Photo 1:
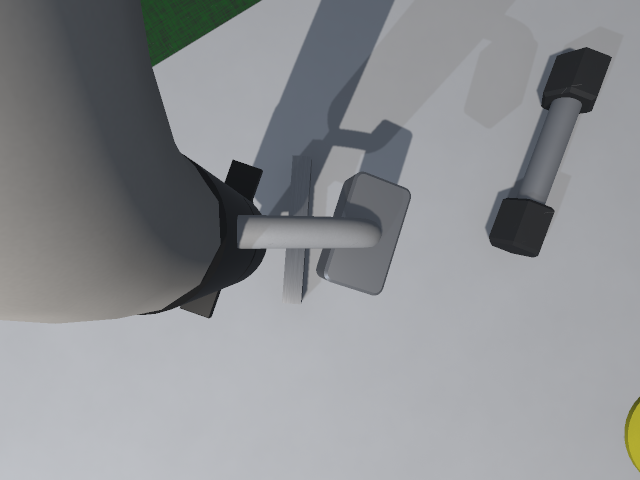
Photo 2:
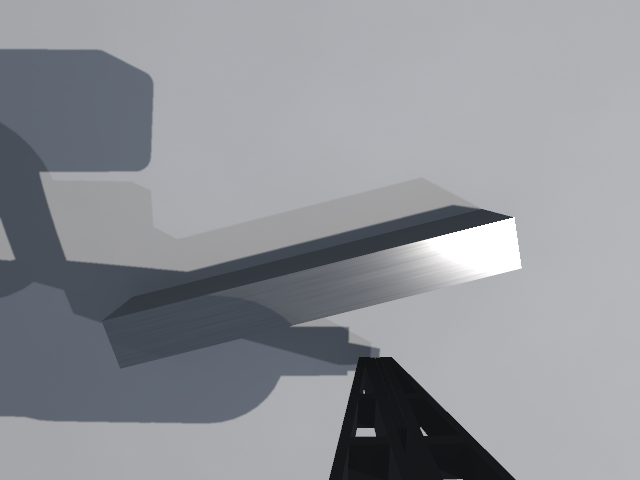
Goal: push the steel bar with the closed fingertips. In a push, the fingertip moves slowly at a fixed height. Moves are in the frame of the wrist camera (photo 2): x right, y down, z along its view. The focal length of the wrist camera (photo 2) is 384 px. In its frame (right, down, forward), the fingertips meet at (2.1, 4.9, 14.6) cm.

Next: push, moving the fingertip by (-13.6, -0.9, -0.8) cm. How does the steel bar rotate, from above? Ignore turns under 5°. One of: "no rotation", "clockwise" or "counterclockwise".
no rotation

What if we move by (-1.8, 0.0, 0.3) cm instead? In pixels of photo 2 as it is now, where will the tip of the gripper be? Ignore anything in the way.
(327, 366)

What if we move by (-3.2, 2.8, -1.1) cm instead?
(287, 459)
